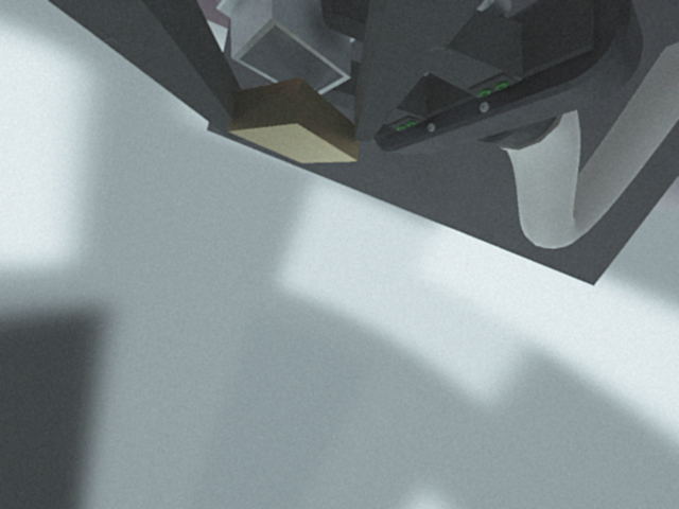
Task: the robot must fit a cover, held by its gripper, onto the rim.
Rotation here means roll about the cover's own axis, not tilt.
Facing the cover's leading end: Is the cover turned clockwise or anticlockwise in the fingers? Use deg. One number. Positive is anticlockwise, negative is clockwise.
-31
